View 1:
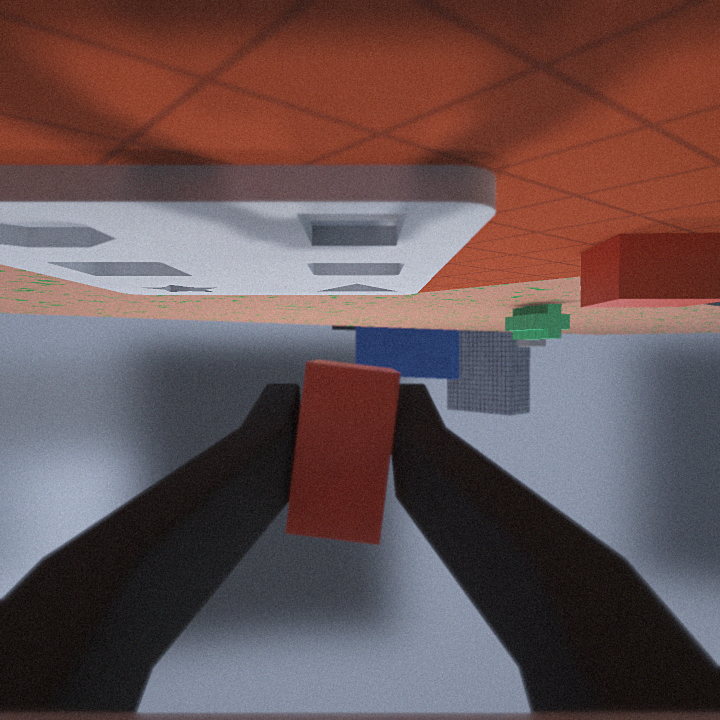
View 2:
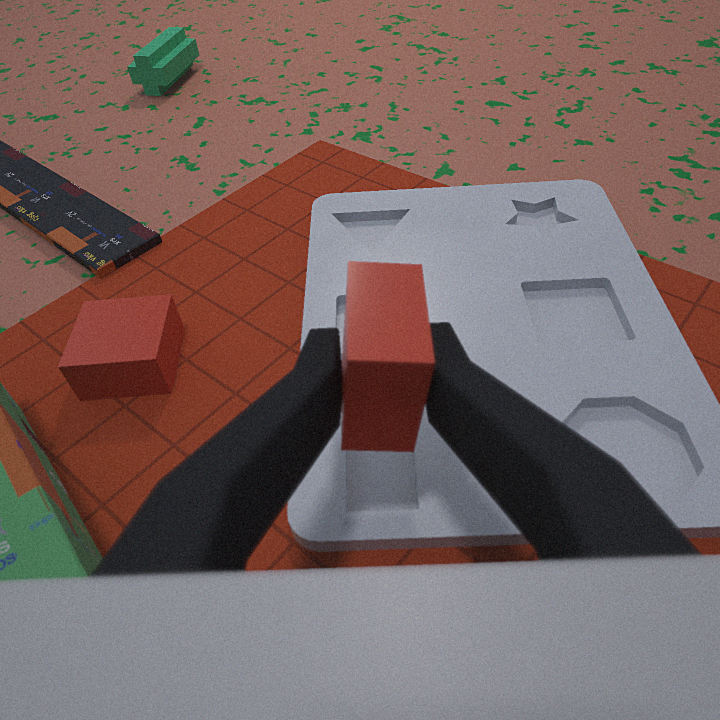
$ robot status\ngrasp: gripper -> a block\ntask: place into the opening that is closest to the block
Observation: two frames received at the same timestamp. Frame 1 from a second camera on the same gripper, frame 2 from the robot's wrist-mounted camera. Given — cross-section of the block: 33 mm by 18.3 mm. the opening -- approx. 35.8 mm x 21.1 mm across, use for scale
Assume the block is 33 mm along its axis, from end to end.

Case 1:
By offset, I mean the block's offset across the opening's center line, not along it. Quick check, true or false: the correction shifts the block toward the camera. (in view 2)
False
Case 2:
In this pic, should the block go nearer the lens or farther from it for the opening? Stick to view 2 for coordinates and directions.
Farther
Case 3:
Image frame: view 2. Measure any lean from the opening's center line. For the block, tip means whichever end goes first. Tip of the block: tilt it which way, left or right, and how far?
7° to the right
